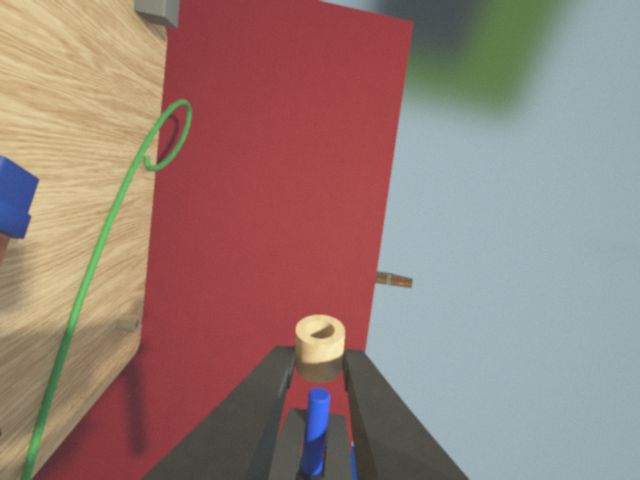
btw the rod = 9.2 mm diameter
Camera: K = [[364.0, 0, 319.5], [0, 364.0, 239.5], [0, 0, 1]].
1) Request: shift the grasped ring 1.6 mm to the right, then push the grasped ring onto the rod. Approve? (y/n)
No. Tilt the grasped ring's tail end 3 deg to the right and 9 deg away from the viewer, pivoting on its leading end. Then make that move, and slide it straight on.
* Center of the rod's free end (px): x=319, y=393
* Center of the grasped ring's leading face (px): x=318, y=365
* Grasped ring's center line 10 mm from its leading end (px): x=319, y=346
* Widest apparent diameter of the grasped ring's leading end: 47 px
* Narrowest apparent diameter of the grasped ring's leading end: 33 px
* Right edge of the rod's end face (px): x=328, y=395
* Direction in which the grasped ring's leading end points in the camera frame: [-0.04, 0.92, 0.40]
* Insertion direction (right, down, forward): [-0.10, 0.96, 0.25]
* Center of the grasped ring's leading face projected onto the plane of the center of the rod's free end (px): x=315, y=393
